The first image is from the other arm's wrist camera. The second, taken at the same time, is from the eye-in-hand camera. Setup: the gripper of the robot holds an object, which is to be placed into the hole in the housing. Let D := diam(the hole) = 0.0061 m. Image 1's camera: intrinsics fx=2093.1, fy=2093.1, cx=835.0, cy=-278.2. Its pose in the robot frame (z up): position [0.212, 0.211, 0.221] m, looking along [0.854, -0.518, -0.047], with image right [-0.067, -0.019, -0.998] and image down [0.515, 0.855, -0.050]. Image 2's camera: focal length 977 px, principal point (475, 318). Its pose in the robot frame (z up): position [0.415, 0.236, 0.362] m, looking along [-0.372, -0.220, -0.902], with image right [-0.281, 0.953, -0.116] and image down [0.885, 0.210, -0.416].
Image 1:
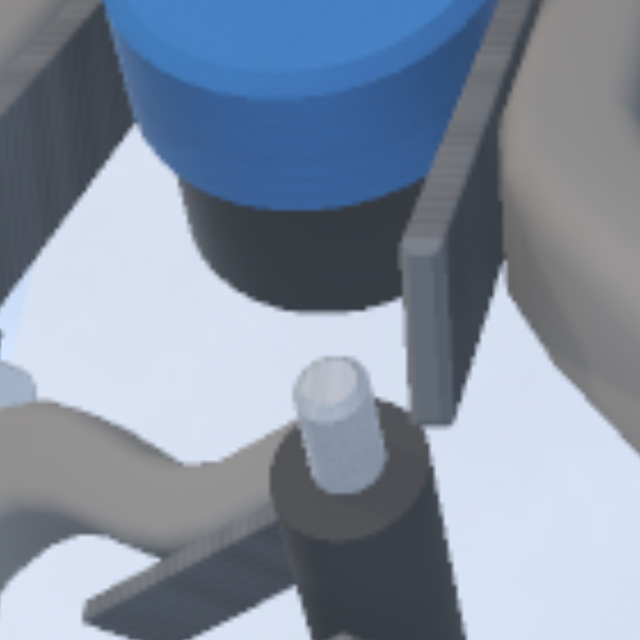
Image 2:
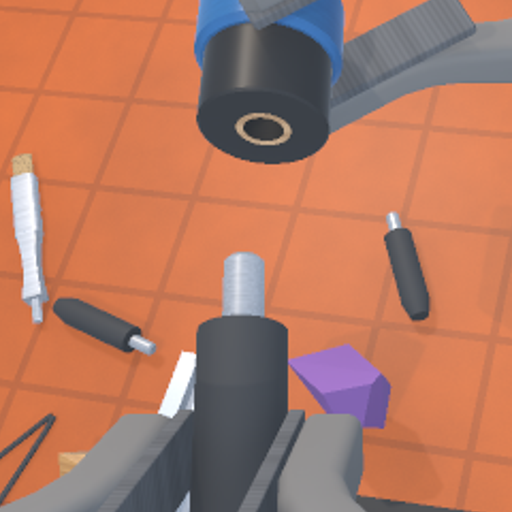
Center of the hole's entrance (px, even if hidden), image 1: (345, 184)
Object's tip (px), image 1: (329, 382)
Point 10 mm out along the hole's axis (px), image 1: (360, 274)
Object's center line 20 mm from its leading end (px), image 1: (365, 531)
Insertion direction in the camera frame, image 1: [0.06, -0.75, -0.66]
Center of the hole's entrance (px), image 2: (263, 129)
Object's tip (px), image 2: (244, 257)
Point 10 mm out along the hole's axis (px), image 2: (259, 186)
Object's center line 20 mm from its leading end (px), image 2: (241, 396)
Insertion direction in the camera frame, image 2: [-0.02, -0.91, 0.41]
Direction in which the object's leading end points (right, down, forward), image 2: [-0.07, -0.92, 0.37]
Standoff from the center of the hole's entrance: 24 mm
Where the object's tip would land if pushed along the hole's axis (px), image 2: (256, 116)
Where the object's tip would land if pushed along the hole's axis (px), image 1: (292, 182)
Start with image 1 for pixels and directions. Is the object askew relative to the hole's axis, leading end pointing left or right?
Left
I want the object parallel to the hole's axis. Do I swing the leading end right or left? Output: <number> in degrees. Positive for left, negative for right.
-2
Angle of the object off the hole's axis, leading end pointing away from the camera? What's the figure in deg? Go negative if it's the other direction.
3
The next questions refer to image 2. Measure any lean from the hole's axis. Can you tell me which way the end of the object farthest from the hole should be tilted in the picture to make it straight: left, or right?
Left
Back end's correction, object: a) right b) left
b
